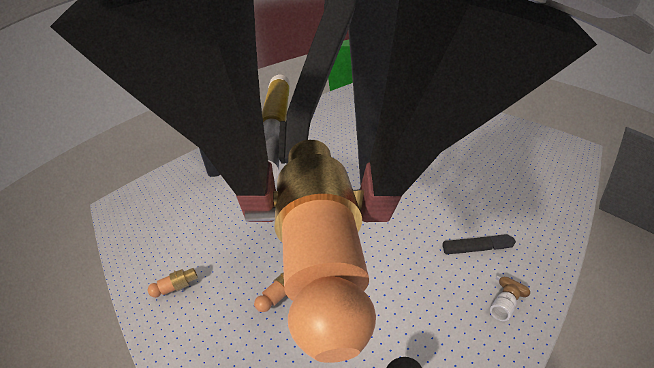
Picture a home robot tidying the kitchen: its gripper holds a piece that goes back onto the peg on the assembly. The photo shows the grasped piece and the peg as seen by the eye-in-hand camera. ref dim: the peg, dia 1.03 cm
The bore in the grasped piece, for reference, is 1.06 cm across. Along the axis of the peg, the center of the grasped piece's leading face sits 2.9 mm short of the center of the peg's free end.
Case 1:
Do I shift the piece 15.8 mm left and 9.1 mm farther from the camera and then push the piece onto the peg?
No. Tilt the piece's back end 3.1° left and 3.3° closer to the camera, pivoting on its leading end. Then make that move, and push it straight on.
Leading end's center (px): (309,157)
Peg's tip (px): (264,171)
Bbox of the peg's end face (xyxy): [251, 159, 278, 182]
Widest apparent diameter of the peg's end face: 27 px
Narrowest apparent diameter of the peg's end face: 22 px
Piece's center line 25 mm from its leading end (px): (316,207)
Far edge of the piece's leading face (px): (307,173)
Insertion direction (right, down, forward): [-0.07, -0.60, 0.80]
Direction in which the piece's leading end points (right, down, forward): [-0.12, -0.65, 0.75]
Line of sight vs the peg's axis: 34.8°
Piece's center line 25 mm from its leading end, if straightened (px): (312,203)
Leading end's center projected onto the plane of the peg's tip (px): (309,152)
